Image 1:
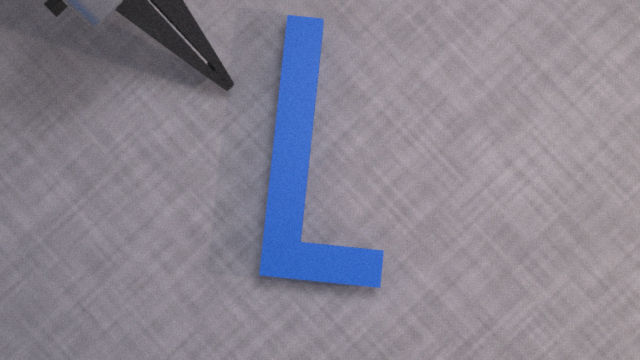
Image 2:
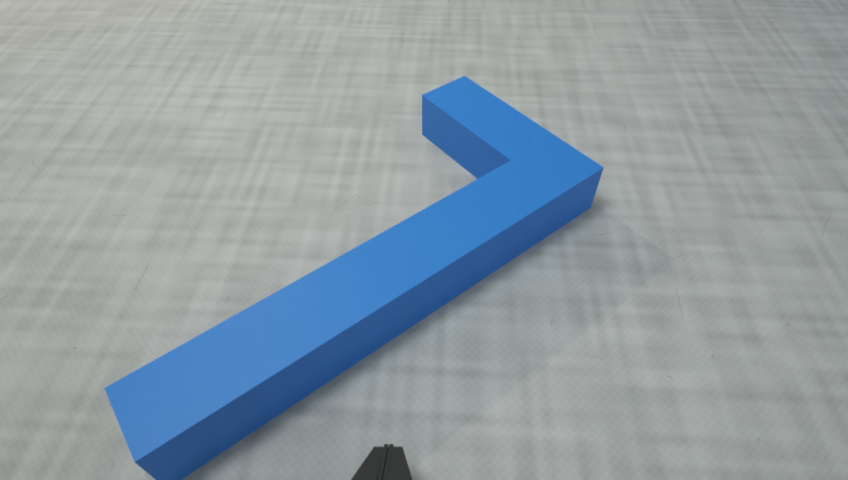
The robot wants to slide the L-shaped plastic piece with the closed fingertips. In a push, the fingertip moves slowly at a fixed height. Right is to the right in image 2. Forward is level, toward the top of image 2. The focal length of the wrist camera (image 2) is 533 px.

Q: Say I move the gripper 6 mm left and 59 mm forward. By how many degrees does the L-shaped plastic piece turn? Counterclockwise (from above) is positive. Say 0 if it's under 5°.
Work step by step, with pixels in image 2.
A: The push goes from (388, 468) to (378, 279).
In image 2, it goes mostly up.
The center of mass is at (422, 237).
The push's line passes left of the center of mass.
Pushing up, left of the center of mass, turns it clockwise.
Answer: -10
